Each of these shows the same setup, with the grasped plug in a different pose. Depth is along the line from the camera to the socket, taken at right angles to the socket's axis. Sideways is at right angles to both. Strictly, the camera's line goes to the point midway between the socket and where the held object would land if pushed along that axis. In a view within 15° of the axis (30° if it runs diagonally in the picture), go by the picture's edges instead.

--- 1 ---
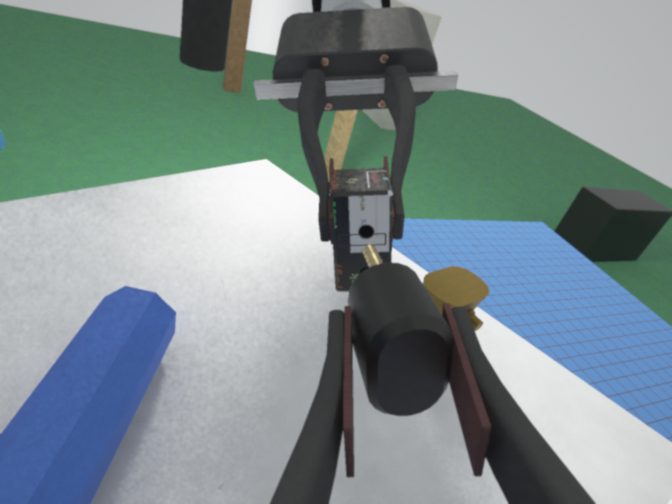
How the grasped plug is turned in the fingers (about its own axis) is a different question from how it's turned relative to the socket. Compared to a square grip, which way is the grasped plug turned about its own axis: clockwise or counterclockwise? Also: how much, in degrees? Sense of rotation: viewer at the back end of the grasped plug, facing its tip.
0 degrees
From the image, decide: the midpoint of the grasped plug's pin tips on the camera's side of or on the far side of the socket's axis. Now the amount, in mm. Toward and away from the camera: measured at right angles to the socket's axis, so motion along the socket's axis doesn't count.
Camera's side, 5 mm
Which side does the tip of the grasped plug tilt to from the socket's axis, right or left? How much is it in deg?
Left, 10 degrees
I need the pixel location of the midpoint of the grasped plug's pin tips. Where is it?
(369, 274)
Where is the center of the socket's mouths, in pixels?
(366, 253)

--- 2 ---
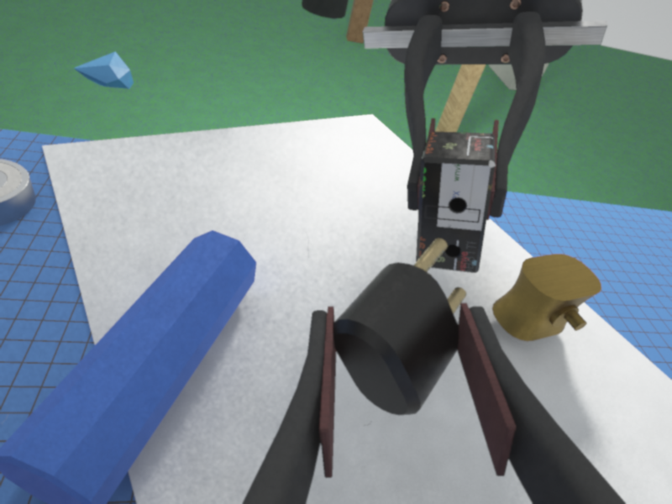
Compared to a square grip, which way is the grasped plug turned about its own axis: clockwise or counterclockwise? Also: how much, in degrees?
Counterclockwise, 28 degrees
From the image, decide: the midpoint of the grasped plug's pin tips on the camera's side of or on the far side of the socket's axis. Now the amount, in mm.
Far side, 3 mm
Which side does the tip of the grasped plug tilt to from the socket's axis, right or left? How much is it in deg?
Right, 21 degrees
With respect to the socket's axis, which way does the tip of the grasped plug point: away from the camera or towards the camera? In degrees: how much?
Towards, 7 degrees
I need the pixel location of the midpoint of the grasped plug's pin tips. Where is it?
(451, 267)
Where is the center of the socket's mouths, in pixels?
(455, 229)

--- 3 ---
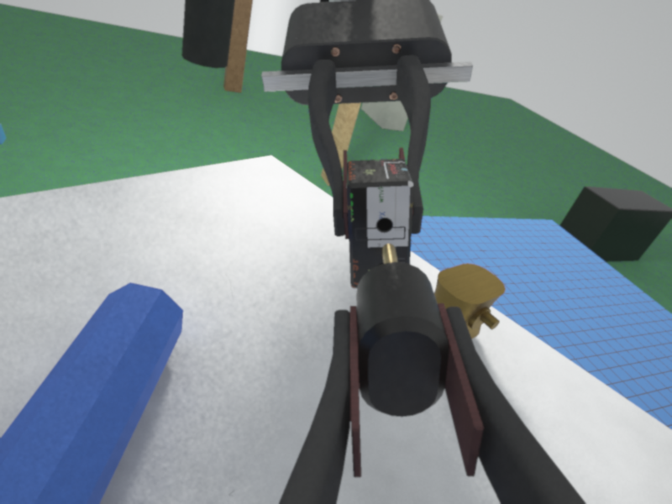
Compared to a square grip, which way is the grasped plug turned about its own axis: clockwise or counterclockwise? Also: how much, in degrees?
0 degrees
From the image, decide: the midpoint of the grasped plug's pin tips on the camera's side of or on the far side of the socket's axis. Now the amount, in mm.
0 mm
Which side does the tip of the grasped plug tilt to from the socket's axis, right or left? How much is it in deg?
0 degrees
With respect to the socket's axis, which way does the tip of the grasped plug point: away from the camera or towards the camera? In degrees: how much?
0 degrees
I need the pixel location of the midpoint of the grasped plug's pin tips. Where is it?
(388, 272)
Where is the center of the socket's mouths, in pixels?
(384, 248)

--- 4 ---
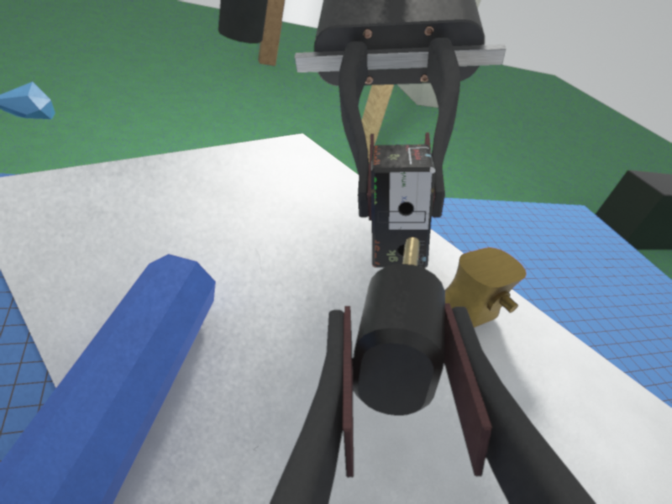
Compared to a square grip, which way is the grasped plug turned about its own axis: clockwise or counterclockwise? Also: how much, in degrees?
Clockwise, 6 degrees
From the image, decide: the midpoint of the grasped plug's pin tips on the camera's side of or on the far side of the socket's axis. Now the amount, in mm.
Camera's side, 3 mm
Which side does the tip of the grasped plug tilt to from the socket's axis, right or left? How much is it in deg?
Right, 7 degrees
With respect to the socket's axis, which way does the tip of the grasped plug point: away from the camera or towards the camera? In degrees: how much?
Towards, 3 degrees
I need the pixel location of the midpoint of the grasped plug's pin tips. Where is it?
(408, 264)
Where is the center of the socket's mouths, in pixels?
(405, 230)

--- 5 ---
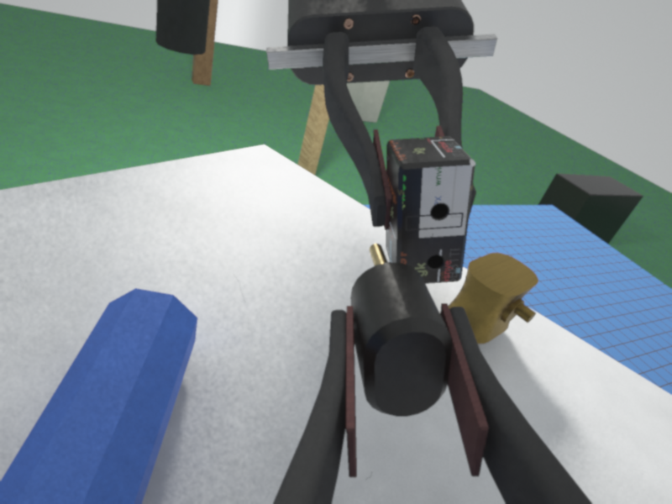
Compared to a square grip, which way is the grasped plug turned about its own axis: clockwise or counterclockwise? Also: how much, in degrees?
0 degrees
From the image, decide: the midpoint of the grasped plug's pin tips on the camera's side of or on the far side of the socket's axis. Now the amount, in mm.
Far side, 5 mm
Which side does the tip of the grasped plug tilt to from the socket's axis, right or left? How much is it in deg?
Left, 3 degrees
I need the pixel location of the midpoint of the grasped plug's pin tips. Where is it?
(375, 272)
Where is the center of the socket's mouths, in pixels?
(437, 238)

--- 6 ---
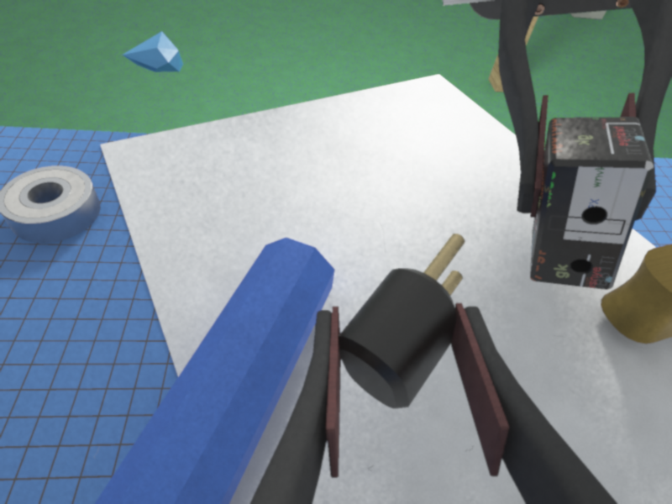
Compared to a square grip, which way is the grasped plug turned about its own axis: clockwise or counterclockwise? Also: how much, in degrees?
Counterclockwise, 10 degrees
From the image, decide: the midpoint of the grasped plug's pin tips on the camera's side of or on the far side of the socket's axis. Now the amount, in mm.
Far side, 2 mm
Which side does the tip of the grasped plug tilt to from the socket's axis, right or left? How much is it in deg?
Right, 22 degrees
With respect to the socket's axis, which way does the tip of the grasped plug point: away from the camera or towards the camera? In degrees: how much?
Towards, 11 degrees
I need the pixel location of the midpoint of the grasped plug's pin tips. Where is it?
(458, 256)
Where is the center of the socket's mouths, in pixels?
(587, 242)

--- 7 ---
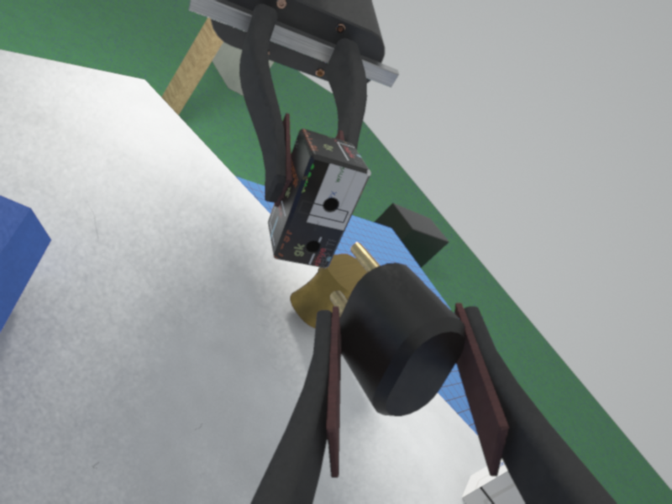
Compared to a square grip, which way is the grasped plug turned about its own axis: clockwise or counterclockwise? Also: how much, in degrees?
Clockwise, 26 degrees
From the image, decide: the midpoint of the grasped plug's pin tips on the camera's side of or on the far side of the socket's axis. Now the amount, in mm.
Far side, 4 mm
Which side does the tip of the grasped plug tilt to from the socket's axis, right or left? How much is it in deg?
Left, 11 degrees
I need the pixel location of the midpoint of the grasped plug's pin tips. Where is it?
(345, 271)
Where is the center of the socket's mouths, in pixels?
(321, 226)
